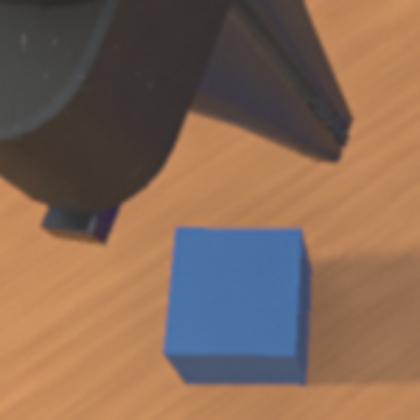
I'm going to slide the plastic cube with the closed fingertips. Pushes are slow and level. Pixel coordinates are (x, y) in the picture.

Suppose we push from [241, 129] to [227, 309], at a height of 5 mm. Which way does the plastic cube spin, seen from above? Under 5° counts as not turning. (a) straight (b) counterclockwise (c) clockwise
b
